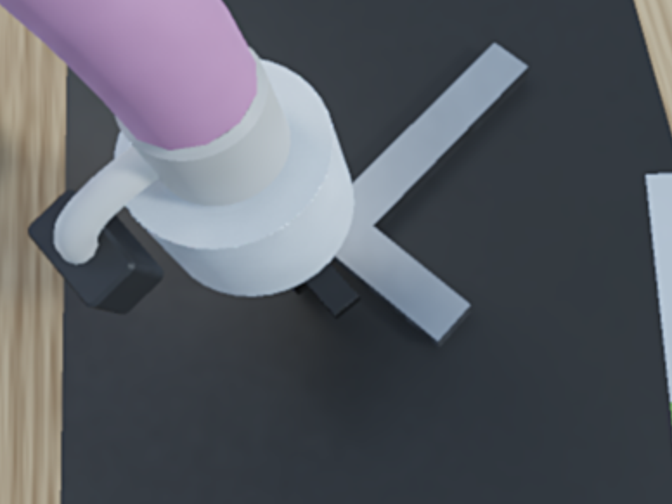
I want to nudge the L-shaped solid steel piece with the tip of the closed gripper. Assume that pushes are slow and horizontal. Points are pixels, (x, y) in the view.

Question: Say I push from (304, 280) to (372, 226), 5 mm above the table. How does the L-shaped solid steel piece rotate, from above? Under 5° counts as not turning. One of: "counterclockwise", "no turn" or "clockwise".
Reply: no turn
